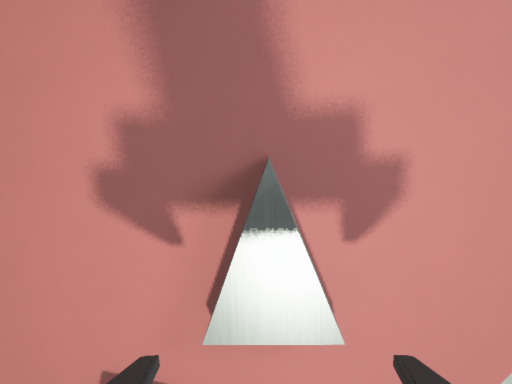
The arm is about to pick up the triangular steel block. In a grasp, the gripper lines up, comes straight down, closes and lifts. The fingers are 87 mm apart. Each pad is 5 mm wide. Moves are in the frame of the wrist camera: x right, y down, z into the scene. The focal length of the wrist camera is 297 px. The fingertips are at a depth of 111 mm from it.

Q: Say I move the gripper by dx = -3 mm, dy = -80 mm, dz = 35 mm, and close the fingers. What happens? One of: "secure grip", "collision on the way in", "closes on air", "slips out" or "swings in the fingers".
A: slips out

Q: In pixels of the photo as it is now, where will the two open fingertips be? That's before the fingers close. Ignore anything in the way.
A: (176, 159) and (354, 153)

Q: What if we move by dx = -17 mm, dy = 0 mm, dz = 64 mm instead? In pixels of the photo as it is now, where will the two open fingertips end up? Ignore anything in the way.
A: (165, 299) and (312, 297)

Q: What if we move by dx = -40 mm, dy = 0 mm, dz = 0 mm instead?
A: (53, 360) and (282, 360)

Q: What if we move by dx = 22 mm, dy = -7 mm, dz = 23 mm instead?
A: (224, 315) and (418, 314)

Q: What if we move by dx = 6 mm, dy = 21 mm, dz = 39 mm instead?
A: (195, 357) and (368, 357)

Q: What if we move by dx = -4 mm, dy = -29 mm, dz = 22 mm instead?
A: (166, 268) and (361, 265)
